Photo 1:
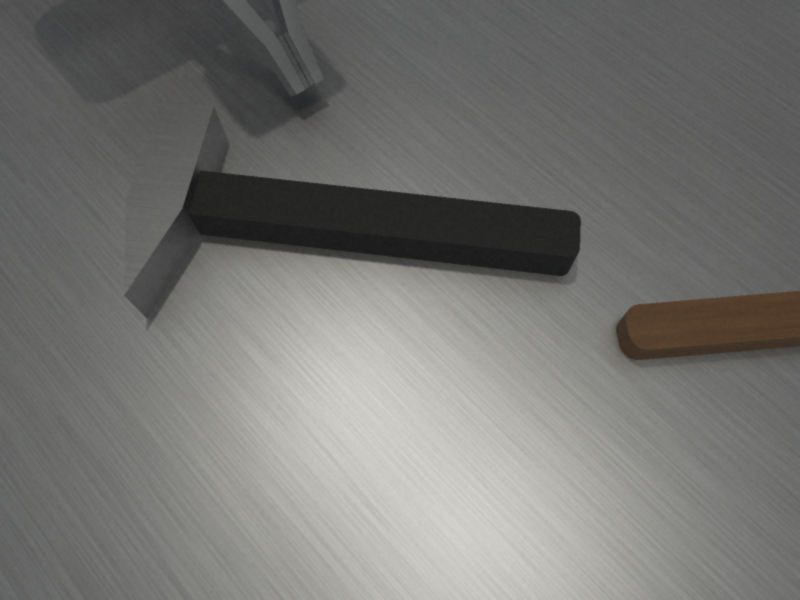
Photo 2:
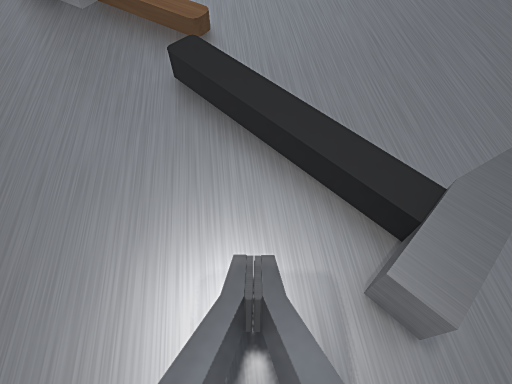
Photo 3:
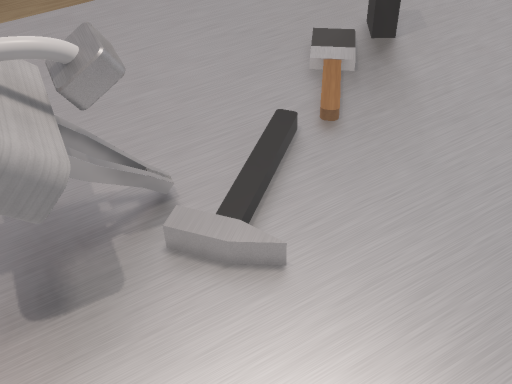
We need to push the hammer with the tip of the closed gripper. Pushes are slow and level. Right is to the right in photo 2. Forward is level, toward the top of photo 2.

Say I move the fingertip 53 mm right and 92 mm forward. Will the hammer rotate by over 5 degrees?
Yes

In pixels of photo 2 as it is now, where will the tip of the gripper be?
(358, 94)

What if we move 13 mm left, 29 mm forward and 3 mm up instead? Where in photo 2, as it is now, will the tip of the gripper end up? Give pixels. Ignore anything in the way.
(221, 193)
